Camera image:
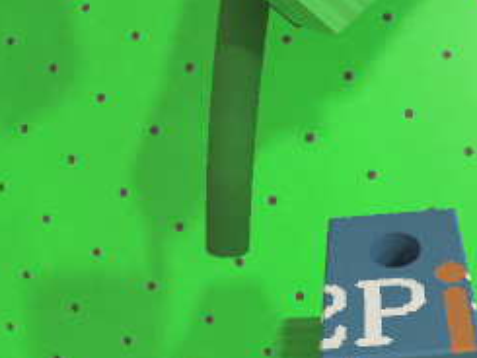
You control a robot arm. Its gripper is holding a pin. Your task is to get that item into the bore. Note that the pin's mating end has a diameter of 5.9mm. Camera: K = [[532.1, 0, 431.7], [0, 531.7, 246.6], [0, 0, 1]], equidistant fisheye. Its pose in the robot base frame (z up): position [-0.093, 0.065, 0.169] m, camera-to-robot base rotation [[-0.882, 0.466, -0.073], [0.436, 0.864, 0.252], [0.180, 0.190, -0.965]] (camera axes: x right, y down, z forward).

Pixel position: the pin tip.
(227, 248)
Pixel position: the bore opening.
(394, 249)
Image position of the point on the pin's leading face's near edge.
(228, 258)
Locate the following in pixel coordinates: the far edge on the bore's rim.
(387, 233)
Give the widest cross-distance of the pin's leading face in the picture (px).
44
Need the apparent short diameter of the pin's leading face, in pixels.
19
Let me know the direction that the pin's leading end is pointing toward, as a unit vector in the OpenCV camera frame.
[-0.17, 0.90, 0.39]
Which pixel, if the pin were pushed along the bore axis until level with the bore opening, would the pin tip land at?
(229, 255)
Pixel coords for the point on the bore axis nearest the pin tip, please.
(394, 242)
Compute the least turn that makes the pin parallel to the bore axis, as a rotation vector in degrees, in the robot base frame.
[-12, 12, 13]
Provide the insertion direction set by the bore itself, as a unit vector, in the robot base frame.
[0.28, 0.82, -0.50]
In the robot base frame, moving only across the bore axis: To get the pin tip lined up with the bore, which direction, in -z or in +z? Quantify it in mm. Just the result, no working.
3.8 mm +z
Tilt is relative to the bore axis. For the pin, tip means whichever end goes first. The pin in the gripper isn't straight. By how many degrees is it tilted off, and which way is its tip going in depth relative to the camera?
14°, tip toward the camera
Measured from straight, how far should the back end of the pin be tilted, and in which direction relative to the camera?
14°, toward the camera
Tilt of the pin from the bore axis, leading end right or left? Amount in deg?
16 deg left
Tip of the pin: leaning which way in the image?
Left
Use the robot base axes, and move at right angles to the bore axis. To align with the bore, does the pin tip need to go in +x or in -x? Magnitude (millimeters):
20.0 mm -x
